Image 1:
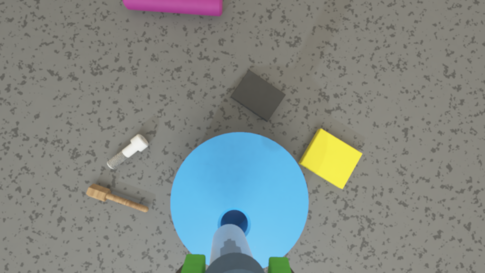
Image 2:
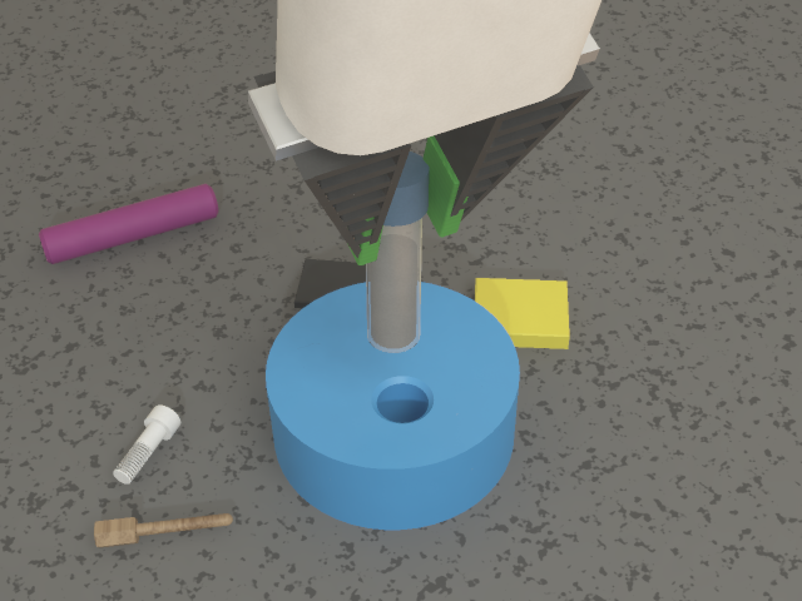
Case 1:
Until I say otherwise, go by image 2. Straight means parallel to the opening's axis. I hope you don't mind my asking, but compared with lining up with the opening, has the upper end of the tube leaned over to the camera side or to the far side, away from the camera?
Far side

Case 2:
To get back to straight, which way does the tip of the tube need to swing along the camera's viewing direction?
Away from the camera

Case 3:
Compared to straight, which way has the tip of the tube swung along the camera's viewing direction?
Toward the camera

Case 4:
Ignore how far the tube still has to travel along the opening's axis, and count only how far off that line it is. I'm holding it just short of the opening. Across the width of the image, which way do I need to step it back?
To the right.

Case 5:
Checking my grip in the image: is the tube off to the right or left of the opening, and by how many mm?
Left, 3 mm
